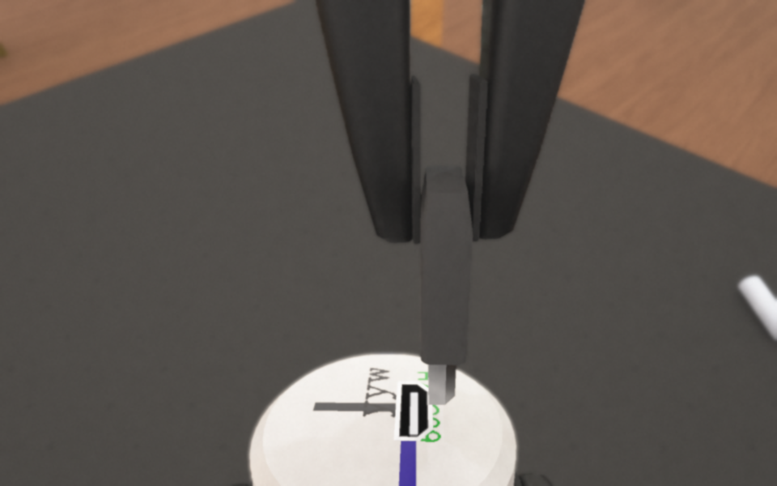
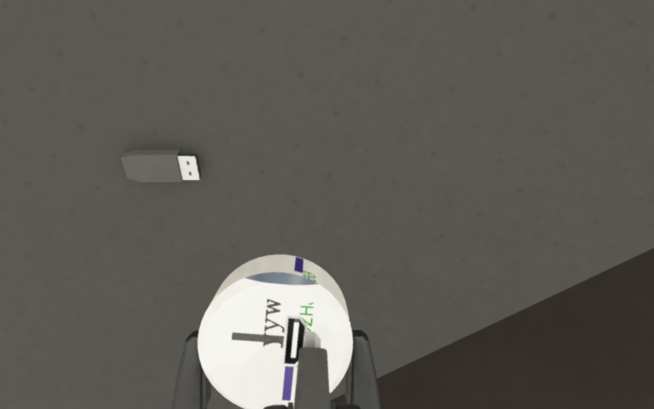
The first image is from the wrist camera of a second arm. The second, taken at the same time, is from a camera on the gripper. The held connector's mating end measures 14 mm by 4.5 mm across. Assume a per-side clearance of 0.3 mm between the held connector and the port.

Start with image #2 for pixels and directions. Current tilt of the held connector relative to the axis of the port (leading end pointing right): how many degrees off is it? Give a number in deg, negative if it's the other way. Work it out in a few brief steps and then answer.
Leading end at (310,353)
20 mm back along its center line: (310,403)
If it were straight, that would be at (311,397)
The difference has a component of 0.4 px left
At about 4.27 px/mm, that's 0.4 / 4.27 = 0.1 mm
Its back end leans asin(0.1 / 20) = 0° that way
=> 0

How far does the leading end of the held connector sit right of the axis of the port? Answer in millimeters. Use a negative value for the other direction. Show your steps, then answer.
Leading end at (310,353), port at (294,341)
Gap along the axis ≈ 6.6 mm
Pushed straight in, it lands at (310,341)
Its miss has a component of 16.0 px right
Scale that way ≈ 3.39 px/mm
Offset = 16.0 / 3.39 = 4.7 mm
=> +4.7

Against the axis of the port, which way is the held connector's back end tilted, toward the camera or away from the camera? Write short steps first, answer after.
If it were straight, the held connector would be seen about 30° from end-on
It's seen about 34° from end-on
Its back end leans 34 - 30 = 4° away from the camera, so its leading end points toward the camera
=> away

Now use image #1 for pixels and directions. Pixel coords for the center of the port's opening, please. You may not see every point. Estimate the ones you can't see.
(414,408)

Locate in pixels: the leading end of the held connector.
(440,377)

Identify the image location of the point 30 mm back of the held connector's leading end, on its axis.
(444,221)

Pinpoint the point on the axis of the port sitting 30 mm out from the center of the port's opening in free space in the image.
(413,256)

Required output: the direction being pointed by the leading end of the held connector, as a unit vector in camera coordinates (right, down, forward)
[0.02, 0.90, 0.44]

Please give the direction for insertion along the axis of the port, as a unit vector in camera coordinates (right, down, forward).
[0.02, 0.93, 0.37]

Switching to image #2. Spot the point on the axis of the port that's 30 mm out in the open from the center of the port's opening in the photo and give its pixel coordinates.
(290,407)

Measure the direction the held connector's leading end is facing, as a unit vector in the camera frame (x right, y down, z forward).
[-0.04, -0.26, 0.96]

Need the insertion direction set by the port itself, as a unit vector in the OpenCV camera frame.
[-0.05, -0.19, 0.98]

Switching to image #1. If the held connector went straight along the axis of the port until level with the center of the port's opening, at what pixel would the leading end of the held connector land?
(439,407)

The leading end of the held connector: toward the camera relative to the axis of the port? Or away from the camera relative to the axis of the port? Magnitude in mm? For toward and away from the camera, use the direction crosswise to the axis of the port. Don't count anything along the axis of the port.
away, 0.5 mm
